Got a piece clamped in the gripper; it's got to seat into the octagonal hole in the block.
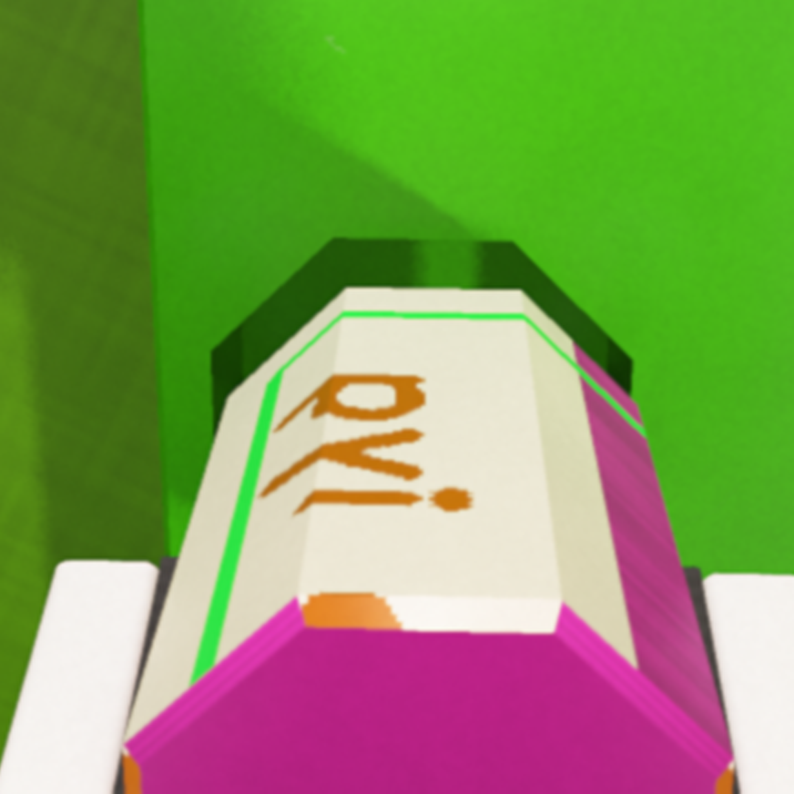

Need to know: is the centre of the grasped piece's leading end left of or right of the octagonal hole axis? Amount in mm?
right, 1 mm

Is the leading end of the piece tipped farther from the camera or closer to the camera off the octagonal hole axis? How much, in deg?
0°

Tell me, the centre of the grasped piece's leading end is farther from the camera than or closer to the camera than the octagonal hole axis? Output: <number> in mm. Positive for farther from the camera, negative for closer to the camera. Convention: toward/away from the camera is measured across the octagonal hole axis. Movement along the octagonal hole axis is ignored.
0
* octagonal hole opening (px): [420, 434]
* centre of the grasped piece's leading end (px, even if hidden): [431, 468]
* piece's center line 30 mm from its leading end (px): [428, 690]
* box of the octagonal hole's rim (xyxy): [211, 238, 631, 614]
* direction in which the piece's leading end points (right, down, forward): [0.03, -0.32, 0.95]
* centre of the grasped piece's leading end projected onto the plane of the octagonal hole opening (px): [432, 435]
